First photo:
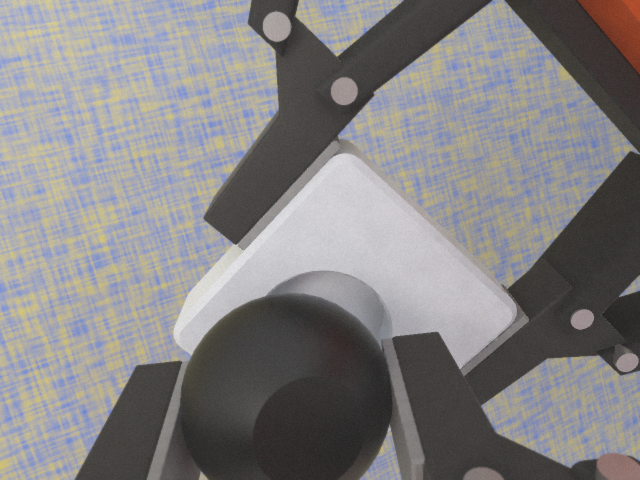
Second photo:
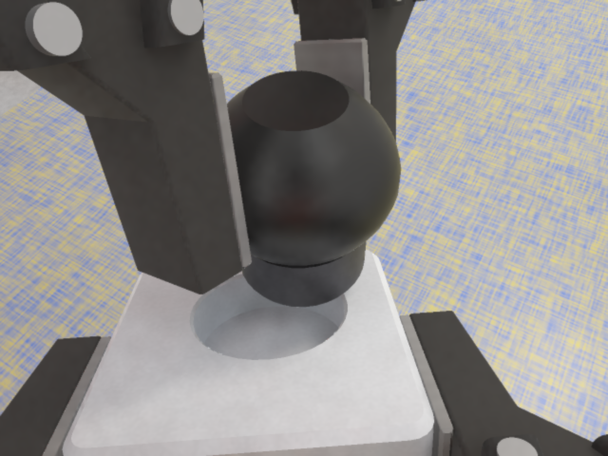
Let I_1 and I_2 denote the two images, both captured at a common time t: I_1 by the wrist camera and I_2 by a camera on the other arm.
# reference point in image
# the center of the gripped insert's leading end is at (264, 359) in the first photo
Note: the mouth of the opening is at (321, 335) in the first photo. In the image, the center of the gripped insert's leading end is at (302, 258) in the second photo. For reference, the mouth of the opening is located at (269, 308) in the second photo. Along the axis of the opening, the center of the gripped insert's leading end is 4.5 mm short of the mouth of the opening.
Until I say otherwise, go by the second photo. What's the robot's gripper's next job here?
Tilt the gripped insert's rear end 21 deg away from the camera, pivoting on its leading end. Move the gripped insert 7.0 mm left and 9.4 mm toward the camera. Then guide it straight in.

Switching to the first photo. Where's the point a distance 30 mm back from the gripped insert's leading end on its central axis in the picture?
(299, 416)

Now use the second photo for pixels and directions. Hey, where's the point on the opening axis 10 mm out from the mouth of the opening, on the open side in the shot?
(264, 260)

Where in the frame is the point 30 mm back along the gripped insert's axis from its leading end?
(297, 134)

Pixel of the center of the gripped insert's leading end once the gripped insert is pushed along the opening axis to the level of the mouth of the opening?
(303, 278)

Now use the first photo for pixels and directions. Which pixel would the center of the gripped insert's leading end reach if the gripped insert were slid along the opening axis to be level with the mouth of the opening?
(265, 347)

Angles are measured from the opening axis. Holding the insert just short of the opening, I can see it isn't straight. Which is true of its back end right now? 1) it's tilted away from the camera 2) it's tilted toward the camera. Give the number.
2

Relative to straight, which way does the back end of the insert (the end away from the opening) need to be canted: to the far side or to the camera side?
Far side

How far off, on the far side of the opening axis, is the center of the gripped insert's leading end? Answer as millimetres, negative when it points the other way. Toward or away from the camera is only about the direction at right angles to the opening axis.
2.9
